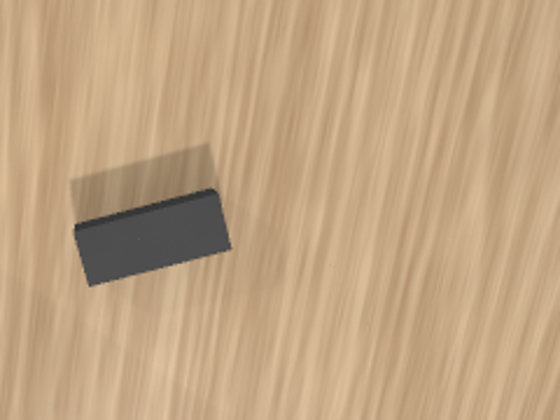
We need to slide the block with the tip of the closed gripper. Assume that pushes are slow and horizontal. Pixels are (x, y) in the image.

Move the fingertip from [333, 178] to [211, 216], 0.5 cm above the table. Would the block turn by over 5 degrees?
No.
